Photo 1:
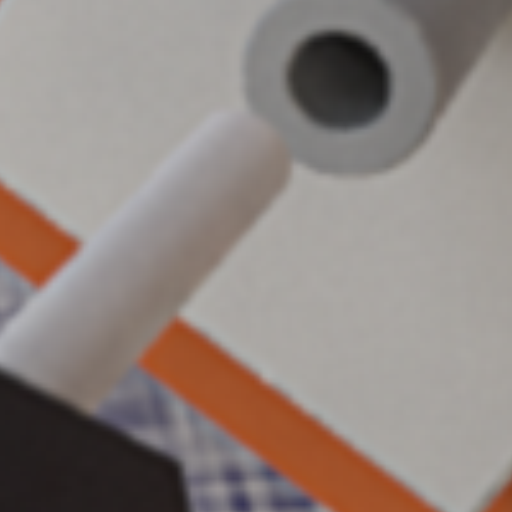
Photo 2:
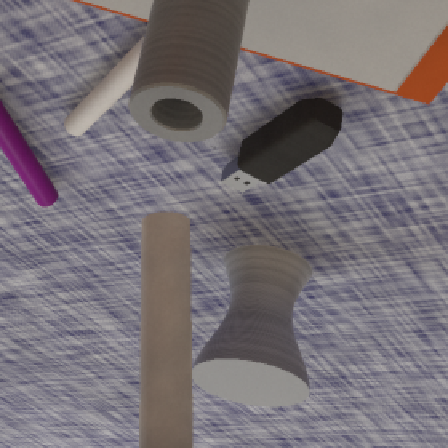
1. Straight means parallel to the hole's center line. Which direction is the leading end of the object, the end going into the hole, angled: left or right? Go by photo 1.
right
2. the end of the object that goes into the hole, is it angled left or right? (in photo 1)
right
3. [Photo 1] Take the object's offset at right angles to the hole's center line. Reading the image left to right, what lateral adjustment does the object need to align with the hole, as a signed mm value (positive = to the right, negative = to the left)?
+2.7 mm
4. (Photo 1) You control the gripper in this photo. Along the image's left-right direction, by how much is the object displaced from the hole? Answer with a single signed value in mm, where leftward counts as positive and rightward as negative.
+2.7 mm
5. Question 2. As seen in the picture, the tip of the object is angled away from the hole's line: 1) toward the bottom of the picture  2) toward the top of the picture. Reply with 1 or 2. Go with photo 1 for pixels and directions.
2
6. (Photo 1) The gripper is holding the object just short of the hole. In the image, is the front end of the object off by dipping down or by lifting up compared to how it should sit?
up
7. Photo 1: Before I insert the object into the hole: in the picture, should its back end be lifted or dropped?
Lifted
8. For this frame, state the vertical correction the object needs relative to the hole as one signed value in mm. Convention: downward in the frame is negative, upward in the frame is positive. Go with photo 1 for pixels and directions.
+0.8 mm
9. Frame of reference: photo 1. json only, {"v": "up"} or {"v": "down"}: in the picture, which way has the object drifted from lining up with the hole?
{"v": "down"}
